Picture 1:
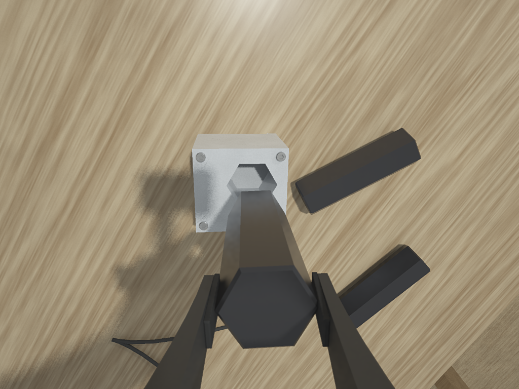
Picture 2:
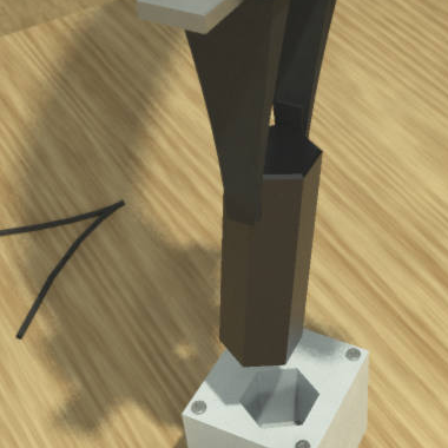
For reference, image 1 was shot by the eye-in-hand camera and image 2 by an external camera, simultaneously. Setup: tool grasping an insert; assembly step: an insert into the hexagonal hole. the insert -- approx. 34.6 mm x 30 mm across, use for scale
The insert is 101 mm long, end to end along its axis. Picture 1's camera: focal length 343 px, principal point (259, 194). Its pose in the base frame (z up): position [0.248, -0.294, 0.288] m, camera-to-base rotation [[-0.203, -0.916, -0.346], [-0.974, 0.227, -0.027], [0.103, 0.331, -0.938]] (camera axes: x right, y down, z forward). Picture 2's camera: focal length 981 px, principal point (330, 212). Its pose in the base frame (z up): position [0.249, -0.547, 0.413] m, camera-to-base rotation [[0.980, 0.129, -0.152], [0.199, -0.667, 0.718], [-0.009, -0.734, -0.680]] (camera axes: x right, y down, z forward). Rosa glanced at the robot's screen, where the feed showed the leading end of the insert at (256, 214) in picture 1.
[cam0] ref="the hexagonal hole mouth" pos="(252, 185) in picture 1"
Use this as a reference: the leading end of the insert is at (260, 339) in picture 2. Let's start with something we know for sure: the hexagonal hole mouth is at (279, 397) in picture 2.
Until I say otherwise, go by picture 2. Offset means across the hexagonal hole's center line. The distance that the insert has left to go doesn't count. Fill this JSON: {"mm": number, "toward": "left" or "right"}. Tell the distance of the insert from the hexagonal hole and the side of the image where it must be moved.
{"mm": 5.9, "toward": "right"}
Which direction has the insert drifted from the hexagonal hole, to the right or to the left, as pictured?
It has drifted to the left.
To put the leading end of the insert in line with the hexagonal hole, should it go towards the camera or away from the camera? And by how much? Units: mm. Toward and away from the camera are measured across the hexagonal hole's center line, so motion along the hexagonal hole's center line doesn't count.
3.7 mm towards
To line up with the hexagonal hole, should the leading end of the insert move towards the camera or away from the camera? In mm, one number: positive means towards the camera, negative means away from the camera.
+3.7
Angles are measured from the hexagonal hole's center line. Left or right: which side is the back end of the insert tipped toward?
Right
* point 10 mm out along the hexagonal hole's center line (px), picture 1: (253, 189)
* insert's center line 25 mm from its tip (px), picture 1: (258, 228)
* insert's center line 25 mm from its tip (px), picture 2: (263, 298)
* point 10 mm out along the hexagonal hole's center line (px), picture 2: (278, 383)
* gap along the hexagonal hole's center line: 35.7 mm
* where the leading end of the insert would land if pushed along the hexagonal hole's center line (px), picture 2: (265, 392)
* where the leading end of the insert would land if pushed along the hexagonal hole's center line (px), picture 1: (251, 194)
